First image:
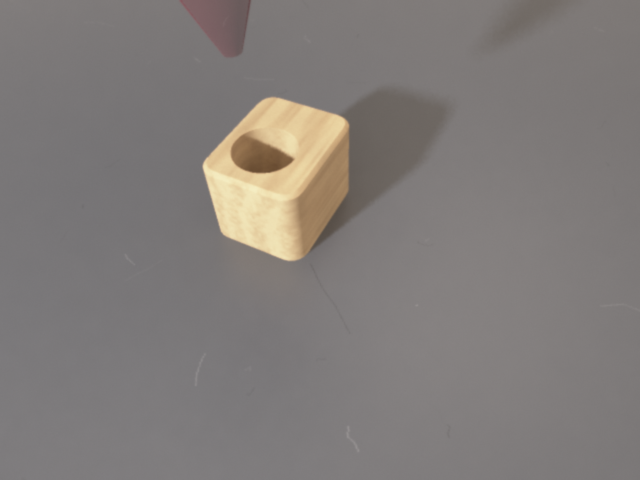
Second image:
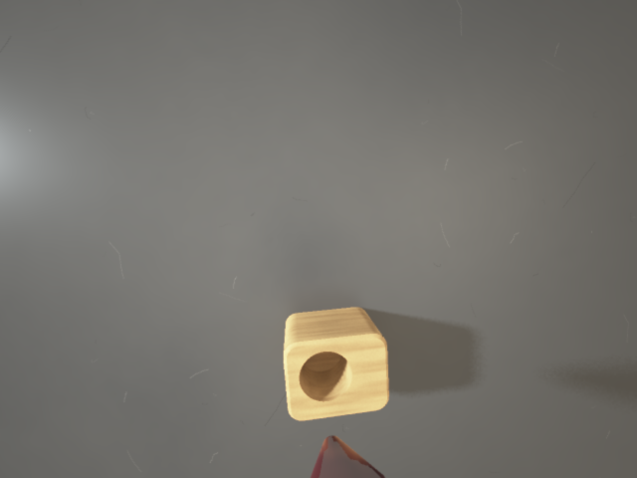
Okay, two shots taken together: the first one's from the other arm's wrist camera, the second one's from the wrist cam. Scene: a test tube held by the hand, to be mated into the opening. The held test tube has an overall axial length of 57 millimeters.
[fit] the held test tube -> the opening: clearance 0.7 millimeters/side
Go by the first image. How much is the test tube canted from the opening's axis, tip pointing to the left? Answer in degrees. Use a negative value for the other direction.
-4.5
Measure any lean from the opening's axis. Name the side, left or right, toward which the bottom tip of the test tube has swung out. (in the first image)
right
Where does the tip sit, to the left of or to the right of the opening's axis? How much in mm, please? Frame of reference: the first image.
5.6 mm left
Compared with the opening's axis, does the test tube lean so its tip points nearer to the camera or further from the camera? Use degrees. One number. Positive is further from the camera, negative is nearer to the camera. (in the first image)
-6.6
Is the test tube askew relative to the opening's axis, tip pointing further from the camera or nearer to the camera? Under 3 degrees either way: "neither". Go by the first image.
nearer
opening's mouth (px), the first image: [264, 149]
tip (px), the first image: [232, 52]
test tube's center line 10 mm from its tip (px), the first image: [225, 23]
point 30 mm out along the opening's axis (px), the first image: [254, 85]
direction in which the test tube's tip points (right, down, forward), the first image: [0.13, 0.70, 0.70]
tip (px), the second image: [332, 445]
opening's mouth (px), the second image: [325, 376]
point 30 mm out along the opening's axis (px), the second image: [335, 425]
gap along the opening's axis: 43.1 mm
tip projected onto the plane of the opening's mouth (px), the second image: [319, 368]
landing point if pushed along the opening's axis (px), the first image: [250, 150]
